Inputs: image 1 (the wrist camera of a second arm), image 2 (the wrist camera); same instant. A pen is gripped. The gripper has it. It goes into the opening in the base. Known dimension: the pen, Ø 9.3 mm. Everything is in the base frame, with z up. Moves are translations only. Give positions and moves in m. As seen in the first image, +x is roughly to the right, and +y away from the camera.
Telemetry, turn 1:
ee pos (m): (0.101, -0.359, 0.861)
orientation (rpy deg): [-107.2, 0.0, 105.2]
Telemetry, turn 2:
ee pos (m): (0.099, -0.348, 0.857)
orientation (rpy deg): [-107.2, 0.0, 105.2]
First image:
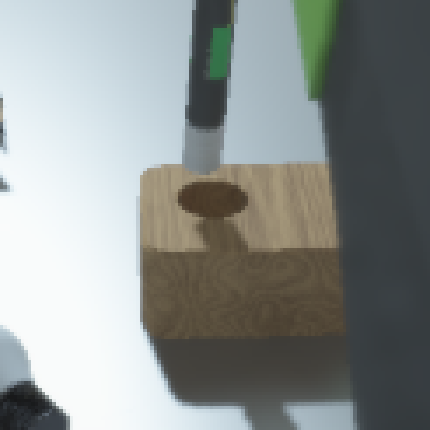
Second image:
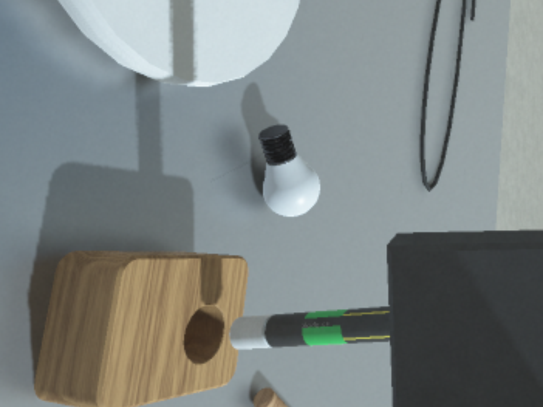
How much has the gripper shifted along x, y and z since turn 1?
(-0.002, 0.011, -0.004)
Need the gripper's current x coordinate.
0.099 m
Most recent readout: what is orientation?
[-107.2, 0.0, 105.2]
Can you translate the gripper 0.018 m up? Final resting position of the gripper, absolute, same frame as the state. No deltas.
(0.099, -0.348, 0.875)
